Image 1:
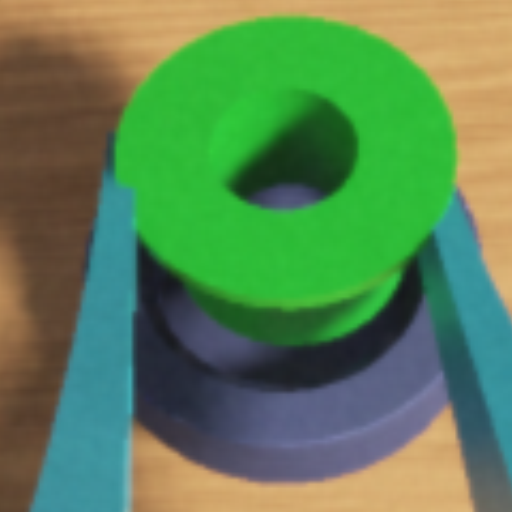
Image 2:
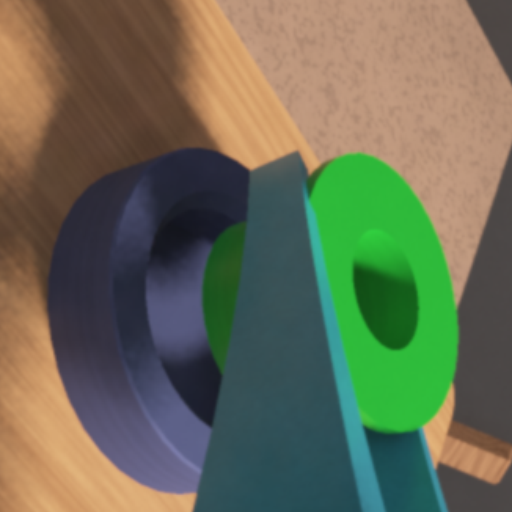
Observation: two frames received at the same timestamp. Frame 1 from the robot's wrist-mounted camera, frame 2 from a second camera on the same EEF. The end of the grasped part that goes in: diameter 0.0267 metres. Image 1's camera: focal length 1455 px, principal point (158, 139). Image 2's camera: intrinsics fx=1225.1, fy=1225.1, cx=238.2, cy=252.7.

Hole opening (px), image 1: (280, 257)
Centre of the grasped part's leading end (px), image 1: (289, 241)
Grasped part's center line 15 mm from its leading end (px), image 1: (285, 171)
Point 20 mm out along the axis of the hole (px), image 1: (274, 165)
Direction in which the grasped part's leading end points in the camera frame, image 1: [0.10, 0.57, 0.82]
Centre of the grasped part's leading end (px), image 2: (265, 317)
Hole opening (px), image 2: (231, 312)
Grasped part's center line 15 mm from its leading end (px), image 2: (357, 296)
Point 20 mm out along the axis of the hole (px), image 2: (351, 284)
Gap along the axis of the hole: 5.6 mm
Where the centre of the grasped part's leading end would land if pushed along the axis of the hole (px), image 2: (233, 324)
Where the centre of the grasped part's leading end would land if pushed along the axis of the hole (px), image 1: (290, 265)
